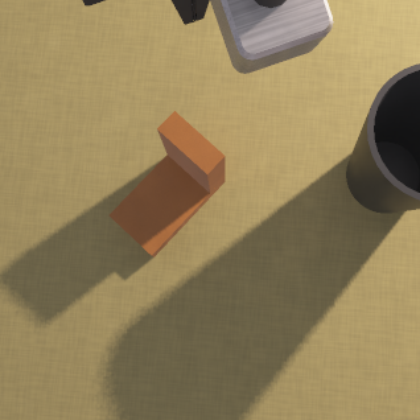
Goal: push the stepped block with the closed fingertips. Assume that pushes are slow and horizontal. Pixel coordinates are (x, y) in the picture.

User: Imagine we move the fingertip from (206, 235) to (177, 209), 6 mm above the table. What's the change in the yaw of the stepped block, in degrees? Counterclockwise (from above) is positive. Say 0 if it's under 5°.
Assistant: -22
